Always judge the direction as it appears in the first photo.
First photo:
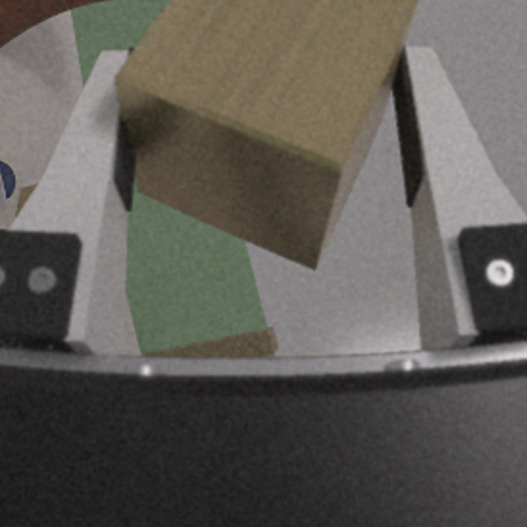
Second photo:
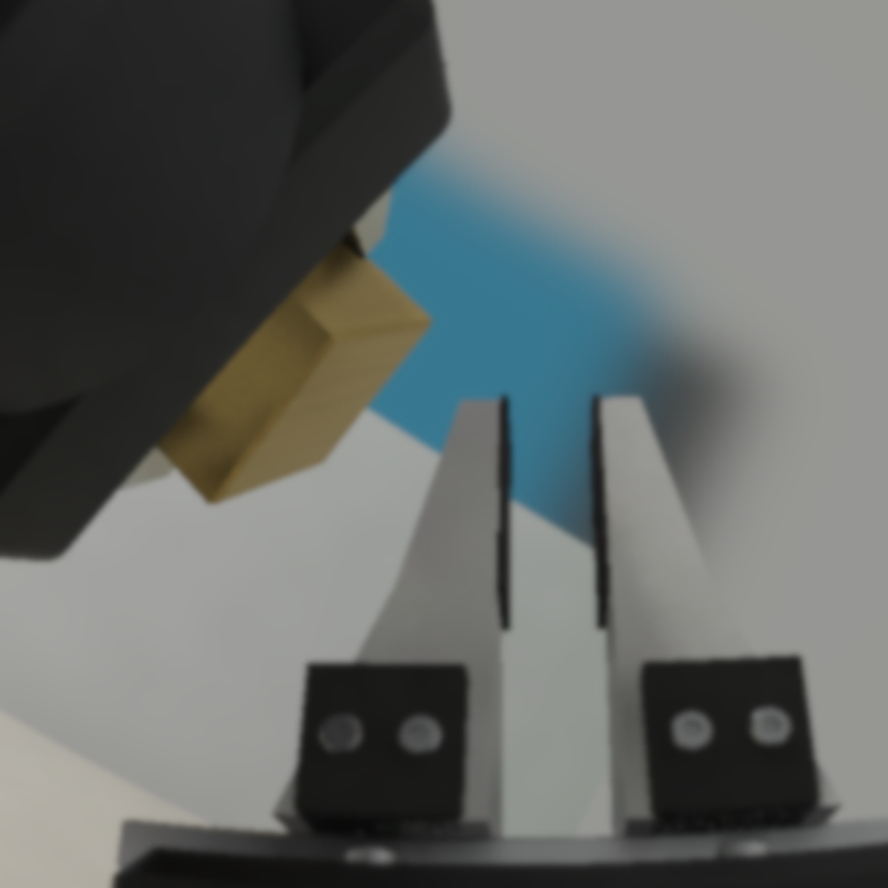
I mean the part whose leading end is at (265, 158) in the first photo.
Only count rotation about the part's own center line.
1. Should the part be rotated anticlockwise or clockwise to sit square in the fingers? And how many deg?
anticlockwise, 25°
